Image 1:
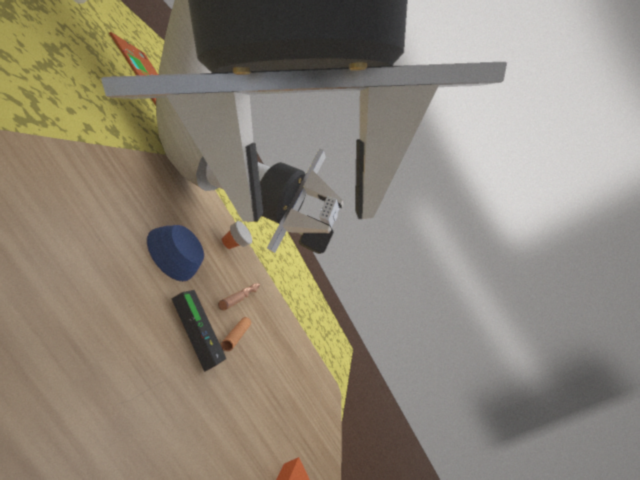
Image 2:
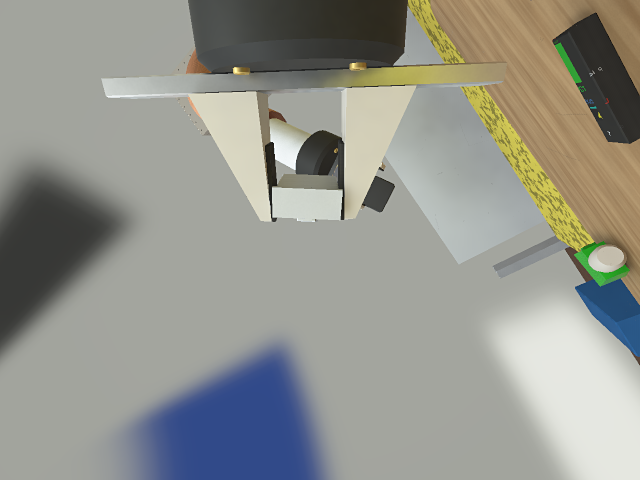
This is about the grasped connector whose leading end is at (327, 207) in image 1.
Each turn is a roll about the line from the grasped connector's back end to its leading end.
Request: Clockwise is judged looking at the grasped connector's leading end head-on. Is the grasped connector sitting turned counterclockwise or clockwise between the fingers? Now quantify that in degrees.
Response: counterclockwise, 4°
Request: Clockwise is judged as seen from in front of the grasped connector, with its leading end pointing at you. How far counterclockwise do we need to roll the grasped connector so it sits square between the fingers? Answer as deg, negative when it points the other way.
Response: -4
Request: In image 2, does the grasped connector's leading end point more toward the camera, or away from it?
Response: away
